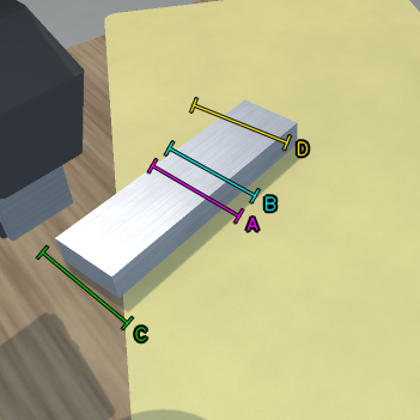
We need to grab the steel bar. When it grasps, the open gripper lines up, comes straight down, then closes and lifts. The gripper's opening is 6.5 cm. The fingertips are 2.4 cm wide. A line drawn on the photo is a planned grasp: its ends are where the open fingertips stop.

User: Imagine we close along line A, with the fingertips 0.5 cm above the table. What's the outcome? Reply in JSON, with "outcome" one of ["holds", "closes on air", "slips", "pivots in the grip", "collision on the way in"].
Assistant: {"outcome": "holds"}
